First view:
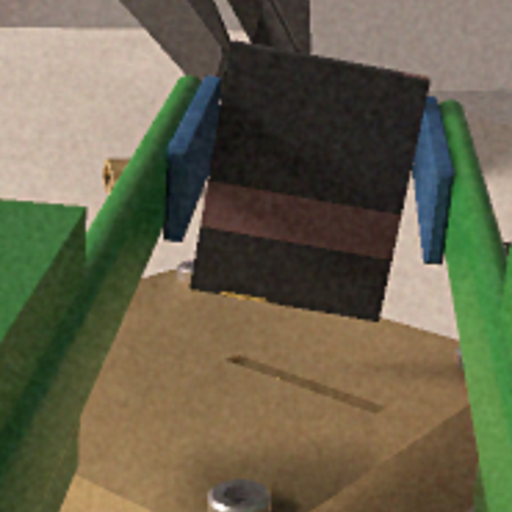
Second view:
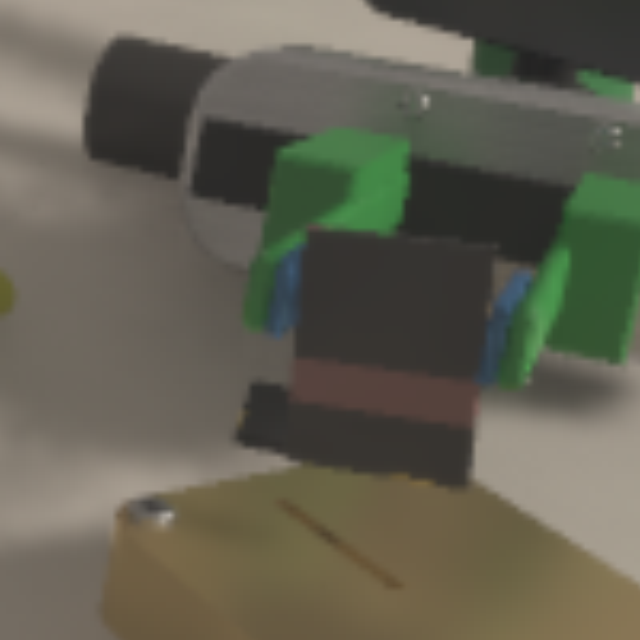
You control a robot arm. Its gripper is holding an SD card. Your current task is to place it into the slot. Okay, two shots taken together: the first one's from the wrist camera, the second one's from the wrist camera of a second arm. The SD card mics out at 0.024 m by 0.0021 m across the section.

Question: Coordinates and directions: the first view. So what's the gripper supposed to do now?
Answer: Swing the SD card's top 7° left and 5° to the far side, pivoting on its bottom. Twist it 35° clockwise, as seen from its top. Shift the SD card 2.8 mm right and 1.0 mm to the far side. Then push it straight in.
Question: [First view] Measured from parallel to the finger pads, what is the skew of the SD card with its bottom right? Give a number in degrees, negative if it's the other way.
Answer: -5
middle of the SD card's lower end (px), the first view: [285, 303]
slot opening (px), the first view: [303, 382]
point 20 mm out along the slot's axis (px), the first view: [311, 231]
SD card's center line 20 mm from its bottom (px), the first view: [313, 154]
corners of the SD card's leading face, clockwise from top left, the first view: [191, 283], [378, 315], [379, 323], [189, 290]
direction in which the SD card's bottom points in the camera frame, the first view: [-0.19, 0.96, 0.21]
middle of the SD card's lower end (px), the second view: [375, 474]
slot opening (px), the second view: [336, 542]
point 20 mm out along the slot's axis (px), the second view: [367, 409]
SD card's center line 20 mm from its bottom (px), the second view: [390, 327]
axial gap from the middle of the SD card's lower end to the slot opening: 10.9 mm
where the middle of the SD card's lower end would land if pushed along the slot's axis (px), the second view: [358, 545]
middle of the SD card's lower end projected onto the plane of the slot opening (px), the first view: [280, 385]
